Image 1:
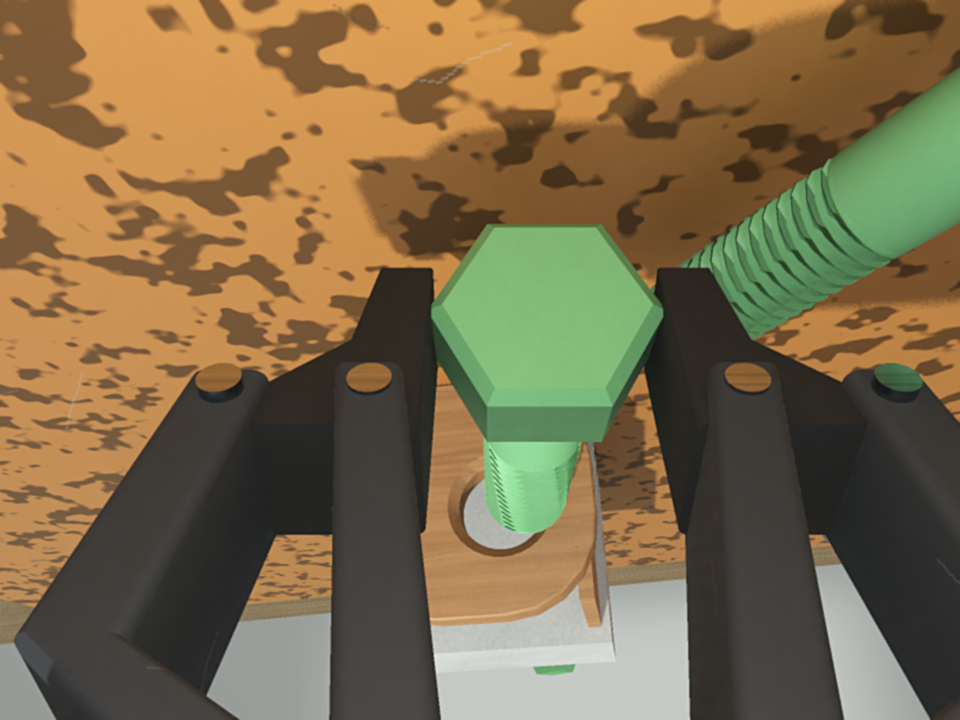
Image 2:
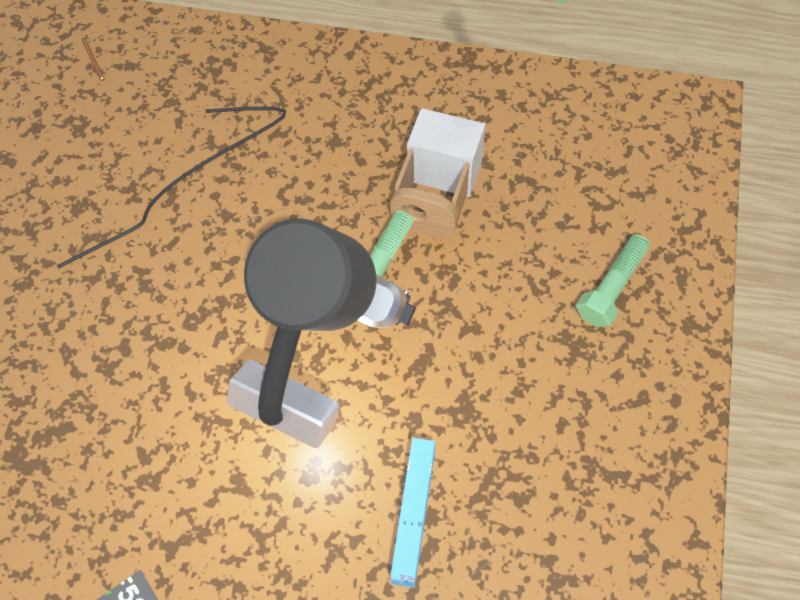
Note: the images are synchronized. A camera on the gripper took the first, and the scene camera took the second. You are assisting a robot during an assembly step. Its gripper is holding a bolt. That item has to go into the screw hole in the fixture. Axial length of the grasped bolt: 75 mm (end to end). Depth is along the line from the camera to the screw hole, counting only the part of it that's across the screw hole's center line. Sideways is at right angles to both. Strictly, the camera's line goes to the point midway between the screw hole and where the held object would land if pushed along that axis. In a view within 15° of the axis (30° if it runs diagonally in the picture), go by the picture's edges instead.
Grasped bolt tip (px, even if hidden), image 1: [525, 495]
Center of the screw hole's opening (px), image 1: [500, 503]
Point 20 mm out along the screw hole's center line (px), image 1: [484, 472]
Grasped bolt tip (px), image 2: [404, 216]
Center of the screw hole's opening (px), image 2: [413, 213]
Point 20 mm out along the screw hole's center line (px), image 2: [405, 235]
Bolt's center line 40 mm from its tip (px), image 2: [380, 258]
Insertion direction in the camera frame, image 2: [0.31, -0.85, 0.42]
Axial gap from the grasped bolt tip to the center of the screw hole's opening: 5.1 mm
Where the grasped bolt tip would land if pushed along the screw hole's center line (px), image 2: [406, 211]
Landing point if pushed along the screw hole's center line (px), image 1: [528, 502]

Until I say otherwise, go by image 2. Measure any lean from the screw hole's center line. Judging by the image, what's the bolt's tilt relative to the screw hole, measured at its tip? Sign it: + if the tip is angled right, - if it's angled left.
8°

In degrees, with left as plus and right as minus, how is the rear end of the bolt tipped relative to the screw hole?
+8°

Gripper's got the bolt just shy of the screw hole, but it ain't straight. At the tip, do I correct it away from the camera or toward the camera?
Away

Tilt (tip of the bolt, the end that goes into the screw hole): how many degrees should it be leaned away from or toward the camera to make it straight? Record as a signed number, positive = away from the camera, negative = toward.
2°

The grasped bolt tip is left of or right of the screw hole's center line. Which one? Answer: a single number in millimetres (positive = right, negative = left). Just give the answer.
-5.6

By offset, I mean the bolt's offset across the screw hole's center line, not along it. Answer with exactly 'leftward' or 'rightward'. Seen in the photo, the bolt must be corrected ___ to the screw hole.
rightward

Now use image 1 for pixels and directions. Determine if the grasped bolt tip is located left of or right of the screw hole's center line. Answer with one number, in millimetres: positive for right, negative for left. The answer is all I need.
5.2

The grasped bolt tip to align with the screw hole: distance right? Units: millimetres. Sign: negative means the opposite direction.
-5.2

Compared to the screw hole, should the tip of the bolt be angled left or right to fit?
Right.

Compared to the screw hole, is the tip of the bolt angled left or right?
Left.
